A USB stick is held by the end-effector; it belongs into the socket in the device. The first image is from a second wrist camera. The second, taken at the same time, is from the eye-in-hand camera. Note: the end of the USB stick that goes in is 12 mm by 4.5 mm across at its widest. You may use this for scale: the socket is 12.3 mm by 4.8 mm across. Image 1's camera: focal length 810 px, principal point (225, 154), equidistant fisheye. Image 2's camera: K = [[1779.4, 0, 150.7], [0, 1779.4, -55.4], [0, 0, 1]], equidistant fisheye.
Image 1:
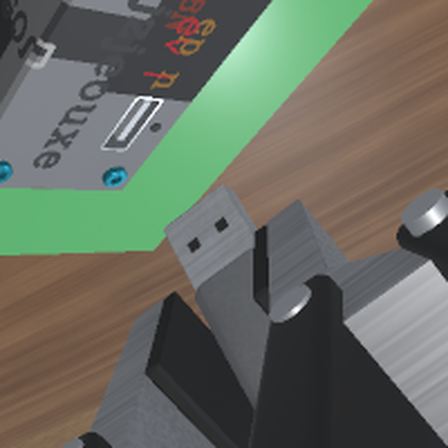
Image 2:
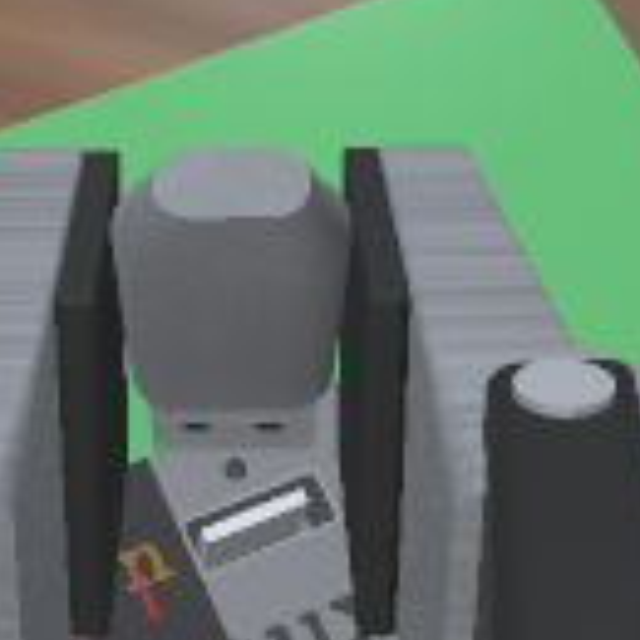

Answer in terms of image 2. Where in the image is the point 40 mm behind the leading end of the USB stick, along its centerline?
(231, 186)

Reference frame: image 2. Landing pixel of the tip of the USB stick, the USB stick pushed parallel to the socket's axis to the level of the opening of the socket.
(223, 501)

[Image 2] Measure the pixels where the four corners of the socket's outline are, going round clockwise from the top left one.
(182, 524), (313, 471), (336, 518), (205, 572)

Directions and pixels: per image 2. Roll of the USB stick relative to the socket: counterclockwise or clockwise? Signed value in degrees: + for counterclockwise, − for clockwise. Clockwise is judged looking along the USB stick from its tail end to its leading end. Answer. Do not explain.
-24

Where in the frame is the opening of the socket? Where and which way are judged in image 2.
(259, 521)

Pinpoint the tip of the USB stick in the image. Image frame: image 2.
(232, 424)

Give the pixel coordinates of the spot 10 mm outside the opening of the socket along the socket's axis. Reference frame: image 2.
(266, 485)

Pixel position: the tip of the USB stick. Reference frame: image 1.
(198, 209)

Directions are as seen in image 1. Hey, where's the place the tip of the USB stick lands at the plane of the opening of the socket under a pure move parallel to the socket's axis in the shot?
(151, 117)

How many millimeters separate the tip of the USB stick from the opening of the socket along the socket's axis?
19.3 mm

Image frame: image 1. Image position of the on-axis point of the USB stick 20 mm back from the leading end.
(258, 315)

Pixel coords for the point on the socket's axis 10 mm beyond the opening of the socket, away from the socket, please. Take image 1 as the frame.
(154, 171)

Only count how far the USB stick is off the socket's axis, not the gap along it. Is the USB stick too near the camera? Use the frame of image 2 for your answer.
No

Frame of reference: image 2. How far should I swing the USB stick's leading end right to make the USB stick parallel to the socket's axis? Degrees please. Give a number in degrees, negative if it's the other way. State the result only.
-2

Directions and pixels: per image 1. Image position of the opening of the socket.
(131, 124)
